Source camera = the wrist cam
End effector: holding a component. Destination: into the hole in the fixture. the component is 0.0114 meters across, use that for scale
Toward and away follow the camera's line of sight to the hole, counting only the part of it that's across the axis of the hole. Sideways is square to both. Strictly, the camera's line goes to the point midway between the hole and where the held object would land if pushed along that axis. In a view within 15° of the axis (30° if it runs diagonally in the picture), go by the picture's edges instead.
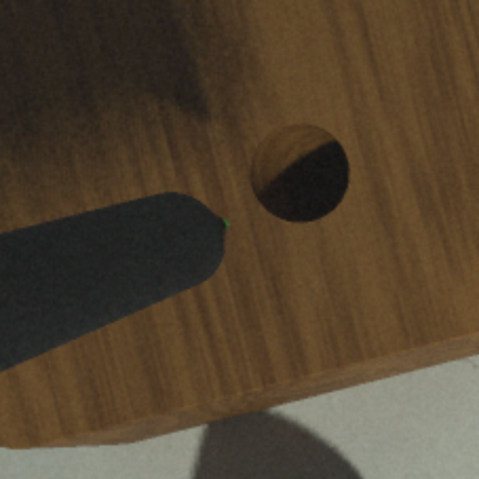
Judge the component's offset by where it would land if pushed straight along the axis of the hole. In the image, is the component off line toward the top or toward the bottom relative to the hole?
Toward the bottom

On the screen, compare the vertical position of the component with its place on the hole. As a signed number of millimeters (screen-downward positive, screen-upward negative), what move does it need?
-10.6 mm

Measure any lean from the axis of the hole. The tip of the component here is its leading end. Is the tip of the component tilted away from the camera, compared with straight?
Yes

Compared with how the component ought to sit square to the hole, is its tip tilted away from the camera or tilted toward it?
Away from the camera
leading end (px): (224, 223)
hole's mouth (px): (299, 173)
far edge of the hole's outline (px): (253, 153)
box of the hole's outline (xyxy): [250, 123, 349, 222]
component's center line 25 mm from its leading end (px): (146, 250)

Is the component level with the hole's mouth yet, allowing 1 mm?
no
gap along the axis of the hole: 22.4 mm
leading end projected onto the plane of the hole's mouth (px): (285, 244)
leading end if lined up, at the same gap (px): (240, 142)
